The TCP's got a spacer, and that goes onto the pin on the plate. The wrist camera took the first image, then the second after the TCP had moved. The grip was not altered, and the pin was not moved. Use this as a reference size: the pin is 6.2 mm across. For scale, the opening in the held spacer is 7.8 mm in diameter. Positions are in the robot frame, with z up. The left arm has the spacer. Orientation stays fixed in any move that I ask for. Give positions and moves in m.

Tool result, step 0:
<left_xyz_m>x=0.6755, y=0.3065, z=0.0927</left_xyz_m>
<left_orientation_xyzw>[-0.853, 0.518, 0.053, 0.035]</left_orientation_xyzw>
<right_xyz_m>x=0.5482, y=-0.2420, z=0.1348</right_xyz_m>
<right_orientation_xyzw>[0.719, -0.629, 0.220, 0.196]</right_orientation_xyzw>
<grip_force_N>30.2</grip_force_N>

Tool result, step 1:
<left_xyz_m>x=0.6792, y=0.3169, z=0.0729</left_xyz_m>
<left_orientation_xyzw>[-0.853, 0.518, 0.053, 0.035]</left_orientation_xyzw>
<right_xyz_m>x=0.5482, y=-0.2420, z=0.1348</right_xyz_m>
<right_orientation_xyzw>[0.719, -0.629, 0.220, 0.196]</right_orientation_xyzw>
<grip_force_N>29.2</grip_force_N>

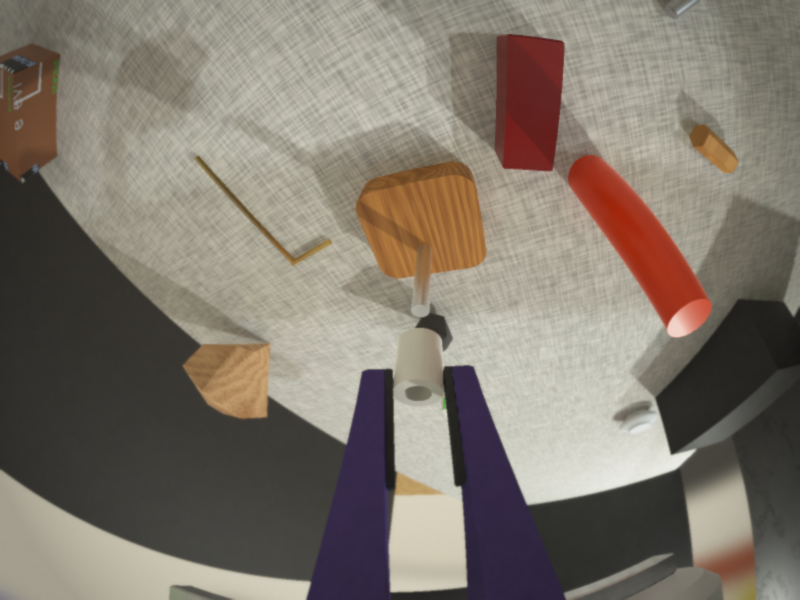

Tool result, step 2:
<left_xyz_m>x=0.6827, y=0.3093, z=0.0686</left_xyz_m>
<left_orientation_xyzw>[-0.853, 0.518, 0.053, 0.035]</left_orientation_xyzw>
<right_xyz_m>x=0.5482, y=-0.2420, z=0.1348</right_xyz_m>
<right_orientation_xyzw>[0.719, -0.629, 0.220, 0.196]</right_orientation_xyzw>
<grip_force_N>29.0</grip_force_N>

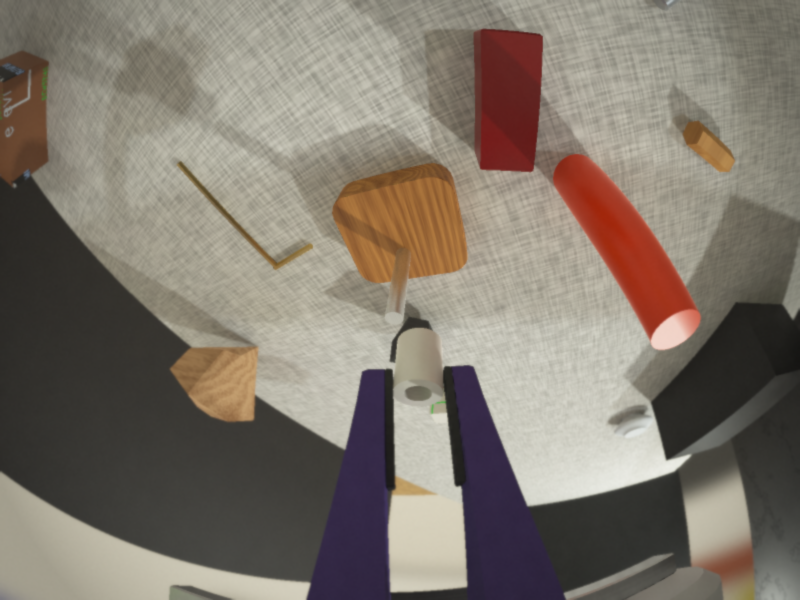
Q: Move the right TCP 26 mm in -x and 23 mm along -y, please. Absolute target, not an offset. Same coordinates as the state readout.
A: x=0.5222, y=-0.2650, z=0.1348
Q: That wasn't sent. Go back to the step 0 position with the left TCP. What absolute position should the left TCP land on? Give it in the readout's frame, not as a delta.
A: x=0.6755, y=0.3065, z=0.0927
